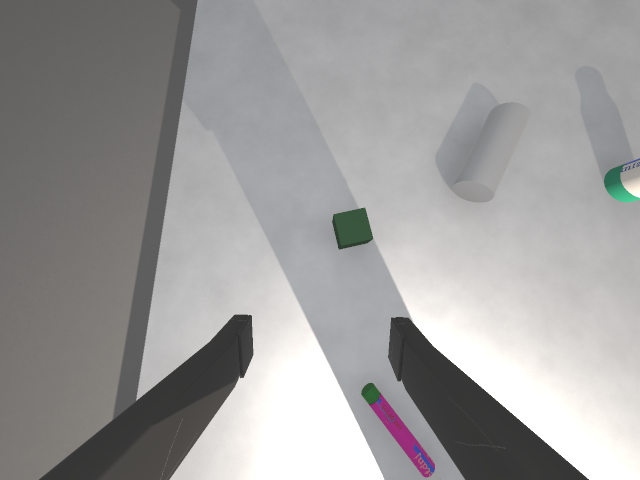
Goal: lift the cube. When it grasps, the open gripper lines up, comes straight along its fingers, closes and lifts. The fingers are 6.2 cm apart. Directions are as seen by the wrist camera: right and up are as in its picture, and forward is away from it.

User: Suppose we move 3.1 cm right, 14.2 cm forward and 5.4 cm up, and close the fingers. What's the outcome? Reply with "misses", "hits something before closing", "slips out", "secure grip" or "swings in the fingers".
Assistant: secure grip
